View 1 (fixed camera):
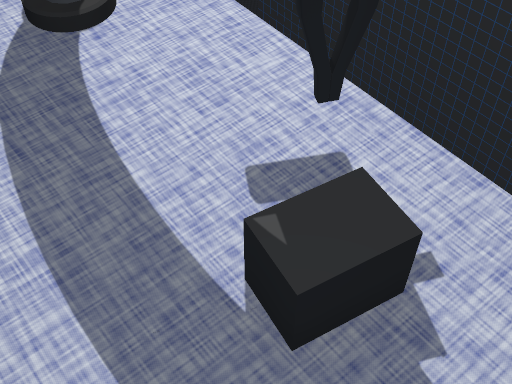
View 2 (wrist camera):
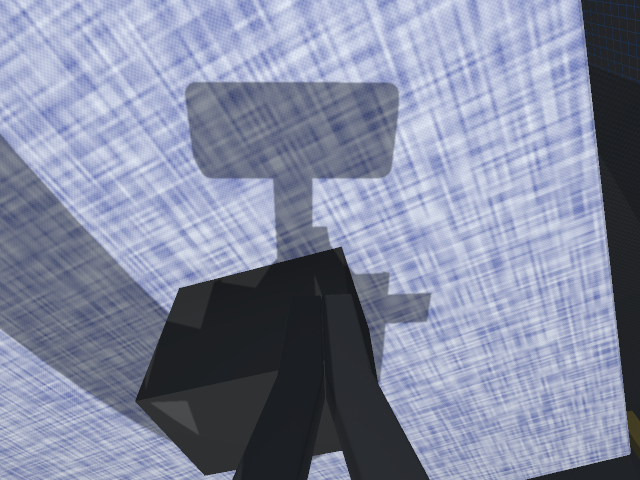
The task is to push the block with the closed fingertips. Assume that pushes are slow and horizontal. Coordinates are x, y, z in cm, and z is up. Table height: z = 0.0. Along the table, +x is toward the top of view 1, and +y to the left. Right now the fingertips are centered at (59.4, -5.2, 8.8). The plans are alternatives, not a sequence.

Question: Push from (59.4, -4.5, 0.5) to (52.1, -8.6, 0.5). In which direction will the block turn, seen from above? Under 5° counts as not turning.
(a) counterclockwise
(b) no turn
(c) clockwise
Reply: c

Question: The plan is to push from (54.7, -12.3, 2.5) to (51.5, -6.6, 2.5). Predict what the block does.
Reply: It slides along with almost no turn.

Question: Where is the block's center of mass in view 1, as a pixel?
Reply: (327, 257)

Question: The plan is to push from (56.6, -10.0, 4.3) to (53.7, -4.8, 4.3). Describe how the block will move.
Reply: It slides, and turns counterclockwise by about 25° (seen from above).

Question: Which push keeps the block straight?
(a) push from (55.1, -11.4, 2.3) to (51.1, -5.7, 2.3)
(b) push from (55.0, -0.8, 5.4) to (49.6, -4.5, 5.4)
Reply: (a)

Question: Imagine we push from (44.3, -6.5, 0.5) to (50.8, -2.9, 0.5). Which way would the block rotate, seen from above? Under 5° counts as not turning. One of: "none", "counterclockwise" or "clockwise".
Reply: clockwise

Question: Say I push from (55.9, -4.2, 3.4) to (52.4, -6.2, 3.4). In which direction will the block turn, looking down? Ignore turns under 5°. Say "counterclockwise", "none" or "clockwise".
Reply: clockwise

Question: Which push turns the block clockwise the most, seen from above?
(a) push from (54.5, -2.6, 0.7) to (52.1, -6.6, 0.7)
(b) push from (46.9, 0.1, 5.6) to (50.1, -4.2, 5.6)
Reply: (a)

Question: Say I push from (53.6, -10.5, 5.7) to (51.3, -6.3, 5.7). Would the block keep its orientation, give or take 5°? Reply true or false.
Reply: true
